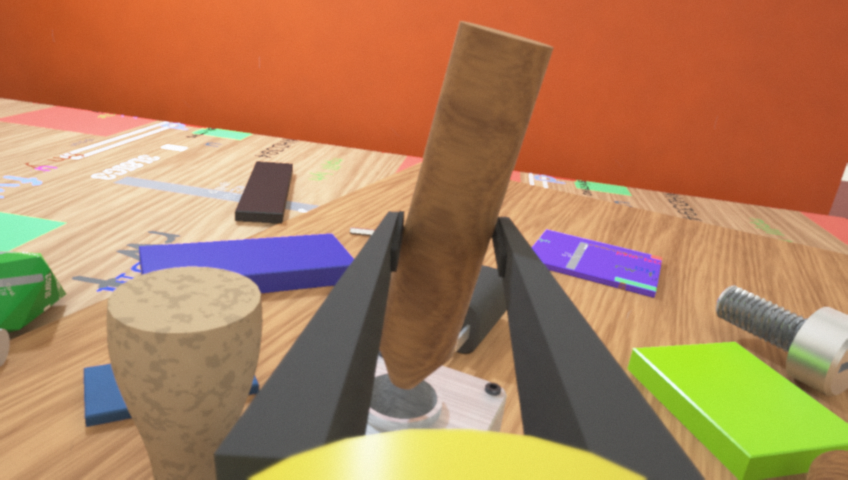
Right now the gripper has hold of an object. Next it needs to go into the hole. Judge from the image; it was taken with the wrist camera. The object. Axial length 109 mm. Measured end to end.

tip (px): (403, 380)
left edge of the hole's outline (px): (362, 390)
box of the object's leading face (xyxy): [389, 372, 416, 389]
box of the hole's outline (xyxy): [362, 372, 437, 418]
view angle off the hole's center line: 54°
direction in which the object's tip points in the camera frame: [-0.25, 0.90, 0.36]
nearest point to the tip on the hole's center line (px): (403, 371)
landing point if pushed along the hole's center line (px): (400, 404)

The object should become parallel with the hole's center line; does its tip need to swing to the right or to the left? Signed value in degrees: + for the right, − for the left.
8

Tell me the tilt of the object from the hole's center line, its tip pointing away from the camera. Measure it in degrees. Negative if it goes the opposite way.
1

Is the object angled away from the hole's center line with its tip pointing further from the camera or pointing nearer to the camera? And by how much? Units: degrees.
further, 1°

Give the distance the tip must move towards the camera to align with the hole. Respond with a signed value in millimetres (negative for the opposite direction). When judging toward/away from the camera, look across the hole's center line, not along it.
-5.2

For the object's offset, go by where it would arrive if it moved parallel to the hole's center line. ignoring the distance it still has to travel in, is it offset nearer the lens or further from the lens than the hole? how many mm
nearer the lens, 5.2 mm
